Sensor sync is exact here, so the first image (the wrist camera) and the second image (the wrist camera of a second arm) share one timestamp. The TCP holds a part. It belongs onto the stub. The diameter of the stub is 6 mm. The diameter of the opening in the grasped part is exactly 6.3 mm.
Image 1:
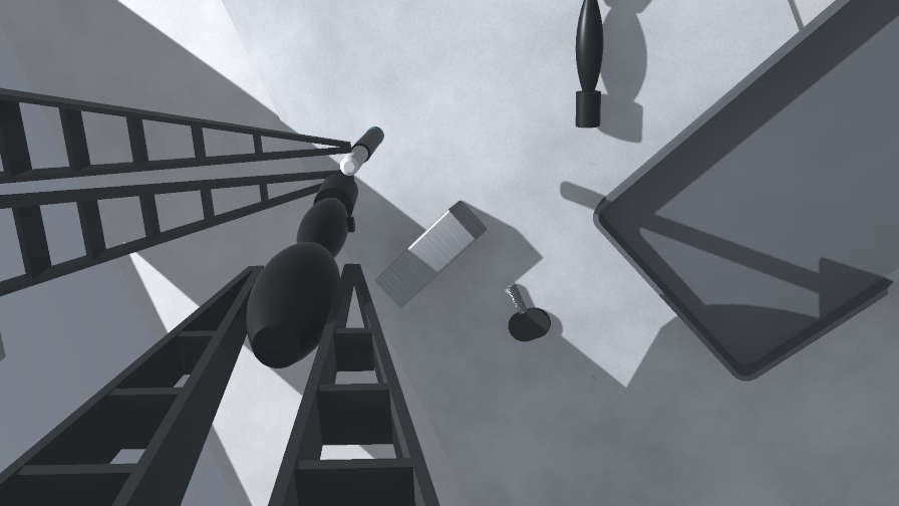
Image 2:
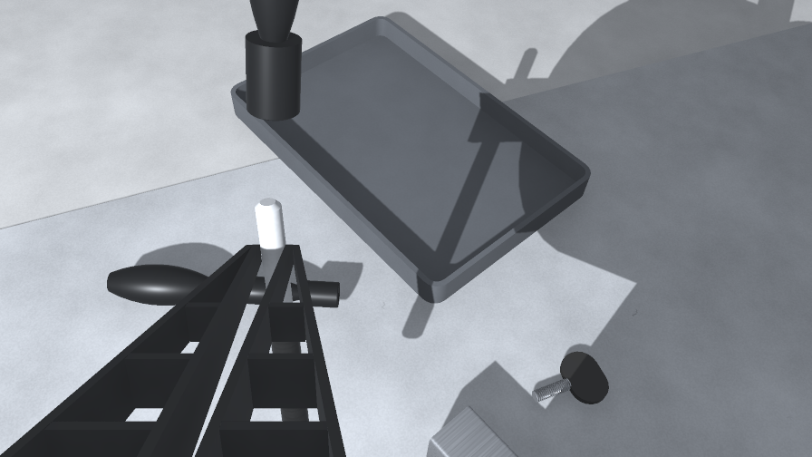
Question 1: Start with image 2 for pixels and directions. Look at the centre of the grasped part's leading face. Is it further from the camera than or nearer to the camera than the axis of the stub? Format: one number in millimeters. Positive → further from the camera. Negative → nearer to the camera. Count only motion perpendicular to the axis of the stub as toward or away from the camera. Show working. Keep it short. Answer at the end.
Leading end at (273, 110), stub at (267, 201)
Gap along the axis ≈ 22.3 mm
Pushed straight on, it lands at (283, 202)
Its miss has a component of 2.5 px nearer to the camera
Scale that way ≈ 2.27 px/mm
Offset = 2.5 / 2.27 = 1.1 mm
So: -1.1
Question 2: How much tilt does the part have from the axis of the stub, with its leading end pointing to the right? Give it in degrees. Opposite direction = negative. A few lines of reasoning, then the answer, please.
Leading end at (273, 110)
20 mm back along its center line: (274, 13)
If it were straight, that would be at (262, 13)
The difference has a component of 11.4 px to the right
At about 5.3 px/mm, that's 11.4 / 5.3 = 2.2 mm
Its tail end leans asin(2.2 / 20) = 6° that way, so its leading end points to the left
So: -6
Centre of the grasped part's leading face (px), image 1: (339, 191)
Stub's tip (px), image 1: (348, 166)
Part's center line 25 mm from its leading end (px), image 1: (328, 218)
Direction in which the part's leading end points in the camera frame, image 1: [-0.02, -0.36, 0.93]
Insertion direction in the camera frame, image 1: [0.00, -0.26, 0.97]
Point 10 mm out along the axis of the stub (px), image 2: (262, 162)
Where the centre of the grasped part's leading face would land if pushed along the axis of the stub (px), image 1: (349, 178)
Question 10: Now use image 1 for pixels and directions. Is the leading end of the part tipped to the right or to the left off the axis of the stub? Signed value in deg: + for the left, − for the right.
1
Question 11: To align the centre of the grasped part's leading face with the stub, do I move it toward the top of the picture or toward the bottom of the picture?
Up
